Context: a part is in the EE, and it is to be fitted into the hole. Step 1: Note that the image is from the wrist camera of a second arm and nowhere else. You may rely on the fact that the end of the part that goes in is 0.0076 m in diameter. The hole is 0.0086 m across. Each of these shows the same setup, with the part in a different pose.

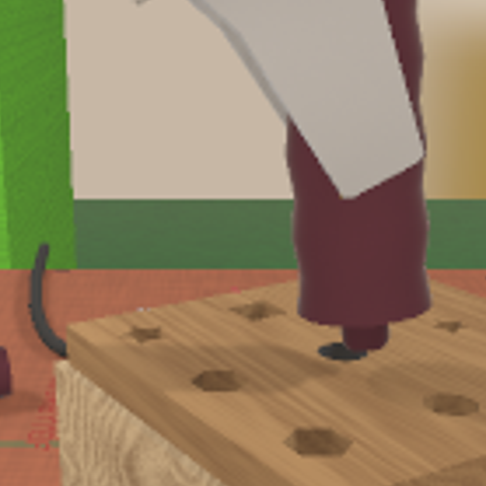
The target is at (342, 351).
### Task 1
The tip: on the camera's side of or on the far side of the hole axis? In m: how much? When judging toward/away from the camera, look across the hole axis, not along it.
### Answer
Camera's side, 0.007 m
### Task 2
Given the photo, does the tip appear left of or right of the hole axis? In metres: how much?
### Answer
Right, 0.004 m
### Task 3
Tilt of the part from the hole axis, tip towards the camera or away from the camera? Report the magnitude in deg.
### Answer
Towards, 1.2 degrees
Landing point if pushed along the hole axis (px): (364, 368)

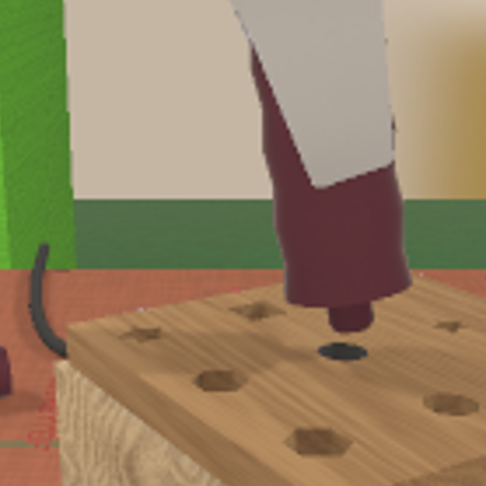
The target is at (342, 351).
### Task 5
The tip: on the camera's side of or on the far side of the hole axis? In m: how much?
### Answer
Camera's side, 0.001 m
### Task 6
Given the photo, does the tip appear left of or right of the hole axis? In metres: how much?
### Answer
Right, 0.001 m
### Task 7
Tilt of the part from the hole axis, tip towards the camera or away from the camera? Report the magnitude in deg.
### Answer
Towards, 3.6 degrees
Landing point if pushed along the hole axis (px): (350, 354)

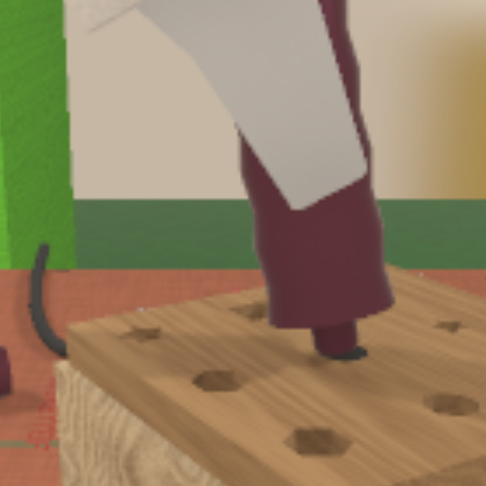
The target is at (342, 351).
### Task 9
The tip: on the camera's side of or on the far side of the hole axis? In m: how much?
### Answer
Camera's side, 0.004 m
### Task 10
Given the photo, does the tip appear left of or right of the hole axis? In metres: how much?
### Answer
Left, 0.001 m
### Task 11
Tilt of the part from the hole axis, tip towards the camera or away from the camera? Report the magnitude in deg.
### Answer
Towards, 6.9 degrees
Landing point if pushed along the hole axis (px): (336, 359)

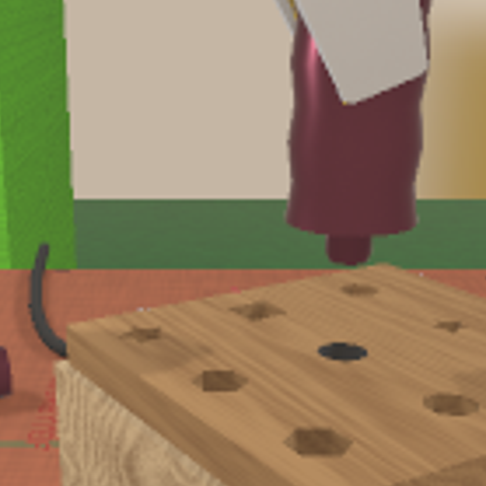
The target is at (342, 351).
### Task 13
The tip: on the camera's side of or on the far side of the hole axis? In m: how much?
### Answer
0.000 m
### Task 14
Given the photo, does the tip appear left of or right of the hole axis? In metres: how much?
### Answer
0.000 m
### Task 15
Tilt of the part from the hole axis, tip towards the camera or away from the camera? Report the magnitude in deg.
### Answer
0.0 degrees
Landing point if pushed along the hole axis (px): (342, 351)

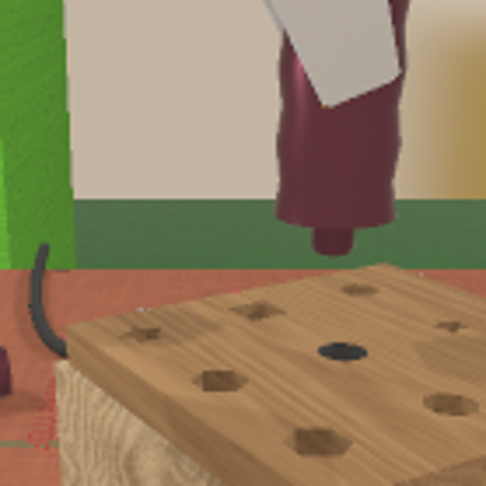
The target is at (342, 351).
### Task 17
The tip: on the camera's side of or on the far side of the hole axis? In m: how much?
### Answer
Far side, 0.012 m
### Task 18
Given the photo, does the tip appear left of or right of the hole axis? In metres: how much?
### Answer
Left, 0.003 m
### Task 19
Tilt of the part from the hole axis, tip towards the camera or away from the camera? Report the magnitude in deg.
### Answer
0.0 degrees
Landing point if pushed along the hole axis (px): (328, 327)

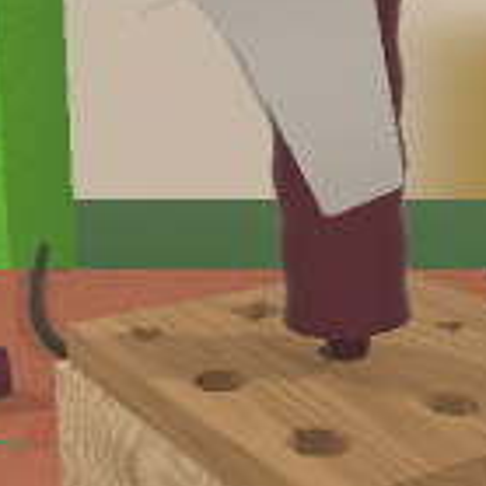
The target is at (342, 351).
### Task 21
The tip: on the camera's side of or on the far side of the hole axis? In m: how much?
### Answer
Camera's side, 0.002 m
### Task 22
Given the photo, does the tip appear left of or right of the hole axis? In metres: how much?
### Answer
Right, 0.001 m
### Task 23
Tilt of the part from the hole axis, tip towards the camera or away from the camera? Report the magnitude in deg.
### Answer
Away, 1.4 degrees
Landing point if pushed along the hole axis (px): (348, 355)

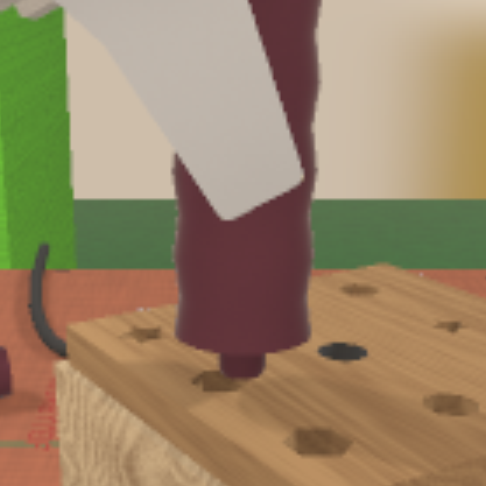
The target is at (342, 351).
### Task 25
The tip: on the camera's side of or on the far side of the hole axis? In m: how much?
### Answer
Camera's side, 0.017 m
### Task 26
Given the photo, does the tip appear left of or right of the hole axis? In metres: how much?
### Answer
Left, 0.016 m
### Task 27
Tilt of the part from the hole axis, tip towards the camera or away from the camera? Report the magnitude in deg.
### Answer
Towards, 2.0 degrees
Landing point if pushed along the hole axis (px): (241, 386)

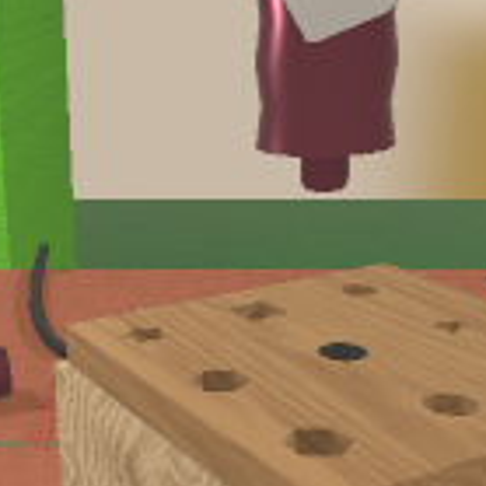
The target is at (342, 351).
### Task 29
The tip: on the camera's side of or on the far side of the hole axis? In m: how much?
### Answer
Camera's side, 0.006 m
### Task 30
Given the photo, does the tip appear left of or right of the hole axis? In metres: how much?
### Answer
Left, 0.004 m
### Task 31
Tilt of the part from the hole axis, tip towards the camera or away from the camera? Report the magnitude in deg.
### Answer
Away, 0.5 degrees
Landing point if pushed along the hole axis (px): (316, 363)
